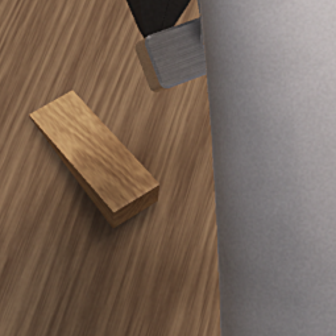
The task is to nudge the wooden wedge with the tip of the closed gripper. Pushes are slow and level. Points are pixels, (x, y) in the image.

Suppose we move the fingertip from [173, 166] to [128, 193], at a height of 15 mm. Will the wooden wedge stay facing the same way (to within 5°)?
No.
